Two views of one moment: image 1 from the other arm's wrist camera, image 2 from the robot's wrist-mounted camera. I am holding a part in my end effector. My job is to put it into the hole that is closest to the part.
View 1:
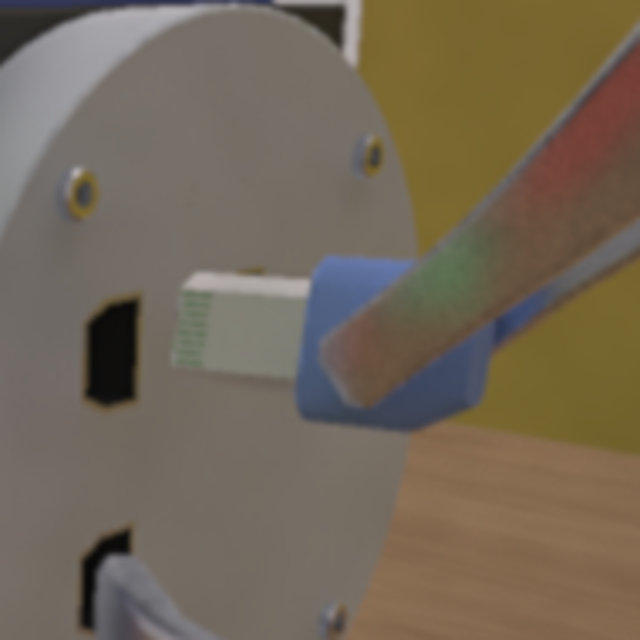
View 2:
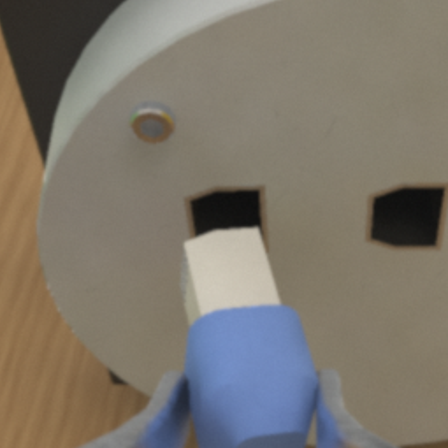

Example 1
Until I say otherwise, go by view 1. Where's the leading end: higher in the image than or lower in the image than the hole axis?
higher
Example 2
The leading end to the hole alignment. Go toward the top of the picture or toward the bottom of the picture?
down
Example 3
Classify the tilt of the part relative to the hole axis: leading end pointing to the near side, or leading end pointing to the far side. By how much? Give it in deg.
13° to the near side
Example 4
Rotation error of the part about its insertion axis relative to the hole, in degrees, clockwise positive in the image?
+10
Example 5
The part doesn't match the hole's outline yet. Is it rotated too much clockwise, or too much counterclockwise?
It's rotated too much clockwise.
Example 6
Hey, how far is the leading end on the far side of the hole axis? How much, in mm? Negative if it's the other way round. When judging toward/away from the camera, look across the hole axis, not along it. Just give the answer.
-1.7
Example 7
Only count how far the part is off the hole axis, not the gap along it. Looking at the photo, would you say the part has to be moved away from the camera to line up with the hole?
Yes
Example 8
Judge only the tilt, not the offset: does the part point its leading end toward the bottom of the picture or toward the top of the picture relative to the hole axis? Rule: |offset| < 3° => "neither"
neither
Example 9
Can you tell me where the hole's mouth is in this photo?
(111, 354)
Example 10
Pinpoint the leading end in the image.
(190, 327)
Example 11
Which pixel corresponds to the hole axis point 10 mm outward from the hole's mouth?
(178, 363)
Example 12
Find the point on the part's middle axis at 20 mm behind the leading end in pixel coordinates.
(358, 342)
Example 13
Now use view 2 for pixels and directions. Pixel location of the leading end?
(217, 260)
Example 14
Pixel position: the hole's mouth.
(227, 220)
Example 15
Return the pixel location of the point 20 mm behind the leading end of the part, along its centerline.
(246, 371)
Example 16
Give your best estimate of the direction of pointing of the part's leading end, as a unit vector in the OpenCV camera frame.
[-0.24, -0.82, 0.51]
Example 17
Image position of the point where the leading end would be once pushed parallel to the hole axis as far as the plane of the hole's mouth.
(220, 199)
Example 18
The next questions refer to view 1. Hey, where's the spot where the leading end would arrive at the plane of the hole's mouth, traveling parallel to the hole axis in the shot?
(109, 318)
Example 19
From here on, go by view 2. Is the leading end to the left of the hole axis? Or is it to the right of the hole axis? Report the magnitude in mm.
1.2 mm left
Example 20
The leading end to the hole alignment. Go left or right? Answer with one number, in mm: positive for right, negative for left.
1.2
